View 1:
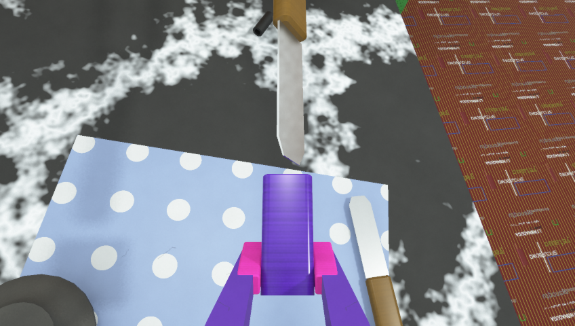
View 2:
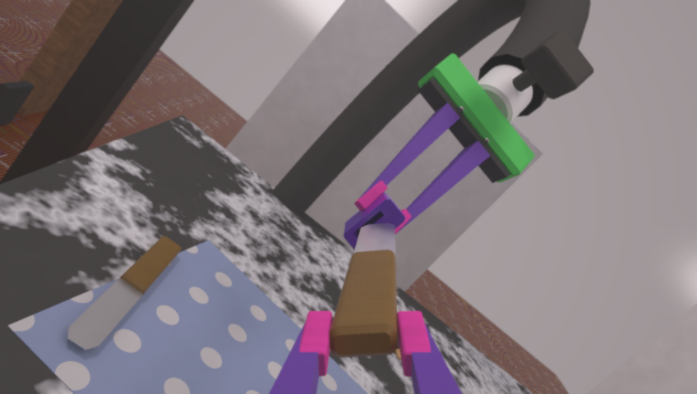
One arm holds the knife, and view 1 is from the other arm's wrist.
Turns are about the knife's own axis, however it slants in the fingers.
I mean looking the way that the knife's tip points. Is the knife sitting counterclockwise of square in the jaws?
yes
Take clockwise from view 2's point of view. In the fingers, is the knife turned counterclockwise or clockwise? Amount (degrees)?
counterclockwise, 6°
